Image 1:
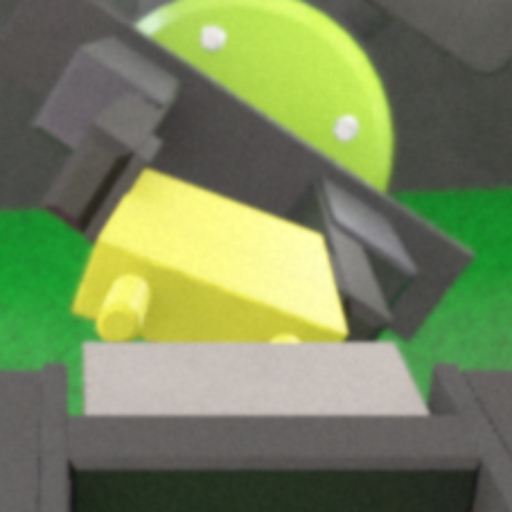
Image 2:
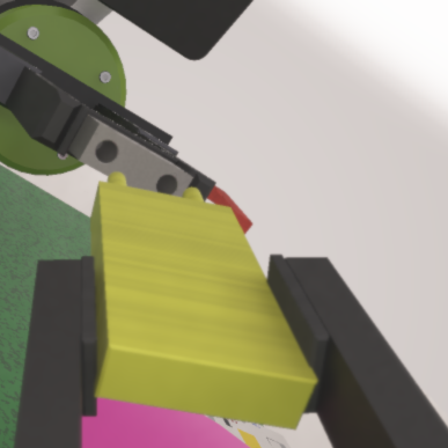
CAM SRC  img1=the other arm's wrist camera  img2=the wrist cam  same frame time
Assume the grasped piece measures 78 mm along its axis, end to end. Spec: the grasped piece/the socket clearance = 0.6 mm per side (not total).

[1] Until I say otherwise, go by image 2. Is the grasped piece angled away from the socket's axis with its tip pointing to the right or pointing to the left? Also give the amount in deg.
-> 11.9° right

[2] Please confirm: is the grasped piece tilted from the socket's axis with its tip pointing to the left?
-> no

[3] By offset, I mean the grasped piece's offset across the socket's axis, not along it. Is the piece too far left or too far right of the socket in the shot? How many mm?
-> Right, 1.1 mm

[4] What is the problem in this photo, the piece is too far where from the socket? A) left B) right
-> B

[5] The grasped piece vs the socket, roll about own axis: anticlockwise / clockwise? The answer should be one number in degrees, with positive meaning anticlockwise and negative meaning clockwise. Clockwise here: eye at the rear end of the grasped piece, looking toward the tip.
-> 19.0

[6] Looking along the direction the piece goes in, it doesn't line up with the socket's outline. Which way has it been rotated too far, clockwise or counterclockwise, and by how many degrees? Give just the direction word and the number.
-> counterclockwise 19.0

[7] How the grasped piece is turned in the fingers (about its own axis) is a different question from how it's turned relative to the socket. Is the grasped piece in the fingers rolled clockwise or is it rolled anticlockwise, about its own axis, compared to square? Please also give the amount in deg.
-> 12.5° clockwise

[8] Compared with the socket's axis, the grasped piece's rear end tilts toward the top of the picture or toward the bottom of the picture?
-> down

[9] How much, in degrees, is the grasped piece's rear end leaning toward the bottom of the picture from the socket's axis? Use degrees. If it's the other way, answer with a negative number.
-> 5.2

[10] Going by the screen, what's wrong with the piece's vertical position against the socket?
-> It's low

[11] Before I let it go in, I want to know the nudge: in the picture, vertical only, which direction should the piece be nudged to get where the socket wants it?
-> Up

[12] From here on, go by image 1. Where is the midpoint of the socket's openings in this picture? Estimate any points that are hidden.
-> [235, 392]

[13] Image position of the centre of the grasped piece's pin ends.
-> [202, 358]

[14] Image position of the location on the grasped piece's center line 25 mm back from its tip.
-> [210, 303]

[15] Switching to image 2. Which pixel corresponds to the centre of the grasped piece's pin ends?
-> [153, 187]

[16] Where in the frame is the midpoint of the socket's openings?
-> [137, 169]

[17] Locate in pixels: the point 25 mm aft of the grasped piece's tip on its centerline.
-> [165, 230]

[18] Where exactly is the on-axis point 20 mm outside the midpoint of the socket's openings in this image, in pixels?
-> [163, 190]

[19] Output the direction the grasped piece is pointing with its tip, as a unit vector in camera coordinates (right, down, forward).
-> [-0.02, -0.46, 0.89]

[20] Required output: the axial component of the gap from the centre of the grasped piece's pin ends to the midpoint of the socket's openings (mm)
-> 9.8

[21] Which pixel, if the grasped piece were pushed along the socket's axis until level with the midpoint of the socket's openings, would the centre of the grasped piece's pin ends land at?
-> [141, 177]

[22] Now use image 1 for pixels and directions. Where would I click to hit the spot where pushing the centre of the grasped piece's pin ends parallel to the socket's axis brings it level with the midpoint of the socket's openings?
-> [212, 404]

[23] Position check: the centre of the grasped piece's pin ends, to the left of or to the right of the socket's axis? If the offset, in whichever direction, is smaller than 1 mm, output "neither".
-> left

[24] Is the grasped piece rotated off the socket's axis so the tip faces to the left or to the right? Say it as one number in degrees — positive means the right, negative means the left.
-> -4.6

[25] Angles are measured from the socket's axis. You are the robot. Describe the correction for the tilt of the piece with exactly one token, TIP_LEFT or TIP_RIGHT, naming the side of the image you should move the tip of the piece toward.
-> TIP_RIGHT
